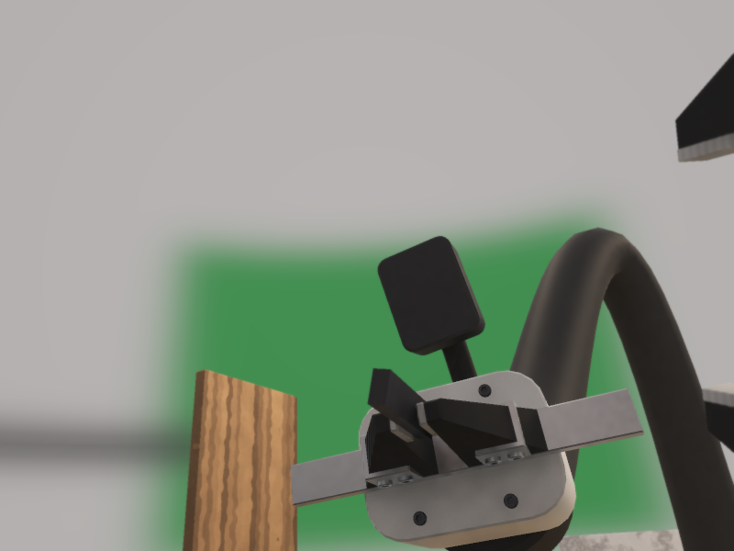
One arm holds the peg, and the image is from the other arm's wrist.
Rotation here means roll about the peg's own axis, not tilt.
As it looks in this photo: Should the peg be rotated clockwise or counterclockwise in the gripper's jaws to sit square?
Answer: counterclockwise

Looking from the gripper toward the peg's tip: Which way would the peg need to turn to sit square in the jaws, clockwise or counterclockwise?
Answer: clockwise

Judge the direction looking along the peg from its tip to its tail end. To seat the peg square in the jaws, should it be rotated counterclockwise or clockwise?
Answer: counterclockwise

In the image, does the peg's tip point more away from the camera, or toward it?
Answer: toward

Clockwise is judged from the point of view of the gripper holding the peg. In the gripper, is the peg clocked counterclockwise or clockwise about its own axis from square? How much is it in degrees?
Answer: counterclockwise, 18°
